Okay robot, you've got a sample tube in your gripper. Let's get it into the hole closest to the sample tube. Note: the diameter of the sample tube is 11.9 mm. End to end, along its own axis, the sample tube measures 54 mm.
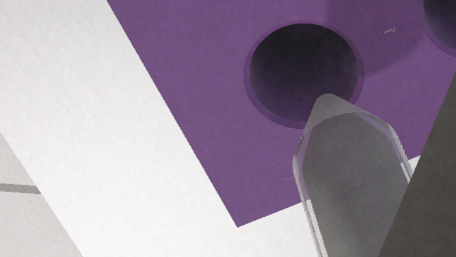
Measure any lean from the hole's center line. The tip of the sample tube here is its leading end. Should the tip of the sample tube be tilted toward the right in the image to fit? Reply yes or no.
yes

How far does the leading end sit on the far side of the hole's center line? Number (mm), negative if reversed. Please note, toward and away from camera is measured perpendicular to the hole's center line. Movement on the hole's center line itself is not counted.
+2.7

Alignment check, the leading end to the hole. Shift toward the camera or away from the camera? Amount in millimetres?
Toward, 2.7 mm

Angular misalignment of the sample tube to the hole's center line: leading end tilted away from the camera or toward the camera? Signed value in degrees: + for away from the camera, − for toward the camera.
-7

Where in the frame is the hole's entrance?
[304, 75]

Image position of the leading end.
[327, 104]

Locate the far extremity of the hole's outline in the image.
[306, 124]

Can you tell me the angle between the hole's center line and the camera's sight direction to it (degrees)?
26°

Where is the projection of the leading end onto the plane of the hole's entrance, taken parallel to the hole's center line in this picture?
[326, 96]
